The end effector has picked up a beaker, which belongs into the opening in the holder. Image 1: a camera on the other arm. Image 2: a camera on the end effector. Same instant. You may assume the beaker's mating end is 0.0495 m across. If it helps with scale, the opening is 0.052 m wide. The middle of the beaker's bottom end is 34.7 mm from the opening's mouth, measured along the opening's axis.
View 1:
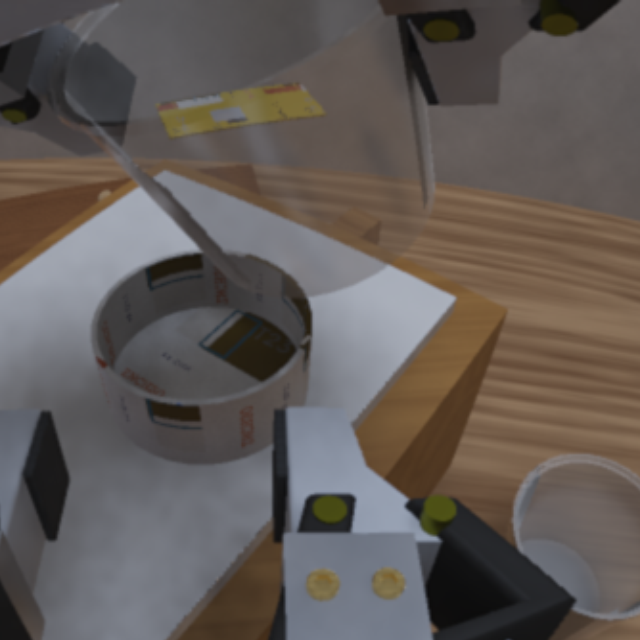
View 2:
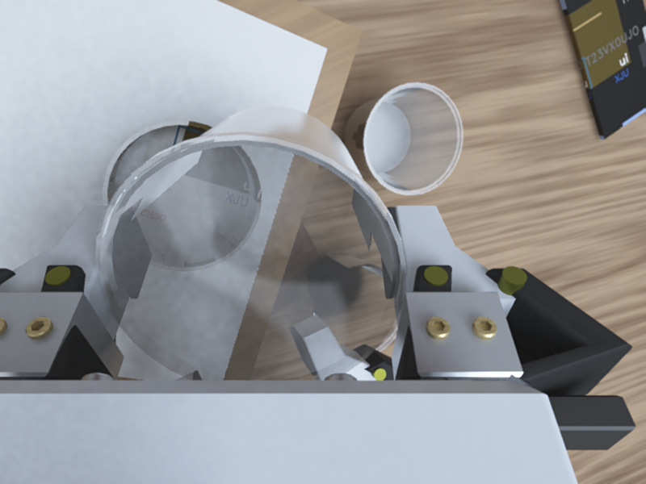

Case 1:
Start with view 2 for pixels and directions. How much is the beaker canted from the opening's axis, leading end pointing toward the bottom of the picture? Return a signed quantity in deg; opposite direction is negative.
-15

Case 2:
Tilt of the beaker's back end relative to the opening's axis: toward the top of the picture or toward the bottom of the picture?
Down

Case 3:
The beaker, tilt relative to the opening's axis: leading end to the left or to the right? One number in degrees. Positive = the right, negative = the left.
17

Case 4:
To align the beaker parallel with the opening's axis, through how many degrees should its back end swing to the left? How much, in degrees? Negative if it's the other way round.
-17

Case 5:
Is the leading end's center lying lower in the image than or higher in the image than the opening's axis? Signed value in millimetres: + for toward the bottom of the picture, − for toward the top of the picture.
-7

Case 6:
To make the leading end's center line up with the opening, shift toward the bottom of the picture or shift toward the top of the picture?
Down
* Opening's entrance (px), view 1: (200, 318)
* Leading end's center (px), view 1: (317, 203)
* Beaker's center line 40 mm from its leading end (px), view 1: (244, 51)
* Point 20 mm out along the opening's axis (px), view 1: (193, 255)
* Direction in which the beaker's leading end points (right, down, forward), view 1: [0.37, 0.38, 0.85]
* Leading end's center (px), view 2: (275, 188)
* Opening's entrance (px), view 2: (185, 198)
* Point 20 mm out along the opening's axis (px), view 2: (187, 208)
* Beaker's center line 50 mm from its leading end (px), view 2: (253, 281)
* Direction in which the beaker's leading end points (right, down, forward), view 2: [0.00, -0.49, 0.87]
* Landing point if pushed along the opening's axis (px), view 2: (256, 176)
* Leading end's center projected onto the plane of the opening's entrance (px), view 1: (310, 320)

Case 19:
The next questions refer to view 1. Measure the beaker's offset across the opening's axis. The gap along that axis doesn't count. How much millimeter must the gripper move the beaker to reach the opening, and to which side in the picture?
27 mm to the left

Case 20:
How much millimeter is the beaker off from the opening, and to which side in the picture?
27 mm to the right
